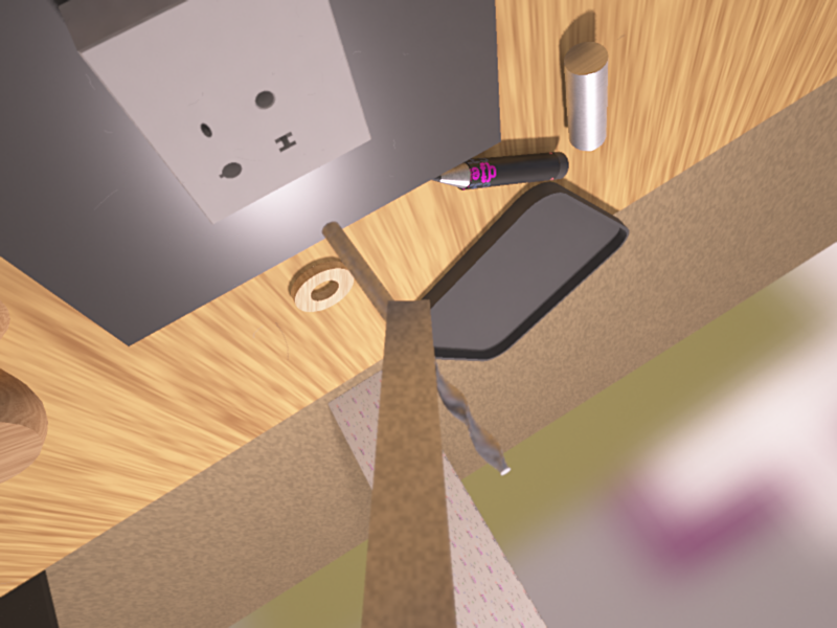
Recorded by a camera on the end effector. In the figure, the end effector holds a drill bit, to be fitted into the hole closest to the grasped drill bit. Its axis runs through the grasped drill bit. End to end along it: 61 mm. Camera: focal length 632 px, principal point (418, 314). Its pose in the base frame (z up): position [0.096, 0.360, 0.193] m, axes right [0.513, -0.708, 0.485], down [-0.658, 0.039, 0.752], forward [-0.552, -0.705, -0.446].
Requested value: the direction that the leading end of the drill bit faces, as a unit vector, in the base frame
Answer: [-0.01, 0.09, -1.00]
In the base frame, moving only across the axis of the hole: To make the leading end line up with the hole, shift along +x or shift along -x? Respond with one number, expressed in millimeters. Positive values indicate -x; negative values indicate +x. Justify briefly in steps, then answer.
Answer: Move right ≈ 2.7 mm, along [0.76, -0.65, 0.00]
Move farther from the camera ≈ -1.7 mm, along [-0.65, -0.76, 0.00]
x: 2.7 × 0.76 + -1.7 × -0.65 = 3.2 mm
=> -3.2
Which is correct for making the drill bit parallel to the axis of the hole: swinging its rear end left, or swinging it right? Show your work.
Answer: Leading end at (329, 227)
50 mm back along its center line: (467, 418)
If it were straight, that would be at (449, 424)
The difference has a component of 18.1 px right
At about 5.63 px/mm, that's 18.1 / 5.63 = 3.2 mm
Its rear end leans asin(3.2 / 50) = 4° that way, so its leading end points left
=> Left
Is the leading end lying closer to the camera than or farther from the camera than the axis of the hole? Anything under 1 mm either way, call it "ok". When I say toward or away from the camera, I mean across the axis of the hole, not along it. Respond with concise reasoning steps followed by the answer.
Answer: Leading end at (329, 227), hole at (265, 99)
Gap along the axis ≈ 40.2 mm
Pushed straight in, it lands at (258, 110)
Its miss has a component of 5.8 px farther from the camera
Scale that way ≈ 3.42 px/mm
Offset = 5.8 / 3.42 = 1.7 mm
=> Farther
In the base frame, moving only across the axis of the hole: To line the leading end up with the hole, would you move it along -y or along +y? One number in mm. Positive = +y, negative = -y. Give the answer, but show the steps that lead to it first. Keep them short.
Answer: Move right ≈ 2.7 mm, along [0.76, -0.65, 0.00]
Move farther from the camera ≈ -1.7 mm, along [-0.65, -0.76, 0.00]
y: 2.7 × -0.65 + -1.7 × -0.76 = -0.5 mm
=> -0.5
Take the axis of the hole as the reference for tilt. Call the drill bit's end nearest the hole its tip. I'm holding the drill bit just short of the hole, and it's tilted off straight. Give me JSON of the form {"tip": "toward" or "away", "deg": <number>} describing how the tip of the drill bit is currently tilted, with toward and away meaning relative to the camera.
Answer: {"tip": "toward", "deg": 4}
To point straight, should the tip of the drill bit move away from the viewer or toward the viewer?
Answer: away
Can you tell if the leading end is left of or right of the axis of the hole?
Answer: Left
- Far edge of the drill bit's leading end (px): (331, 230)
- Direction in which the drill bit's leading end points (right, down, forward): [-0.55, -0.74, 0.38]
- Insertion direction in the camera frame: [-0.48, -0.75, 0.45]
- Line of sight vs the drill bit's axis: 56°
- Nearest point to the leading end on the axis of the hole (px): (337, 216)
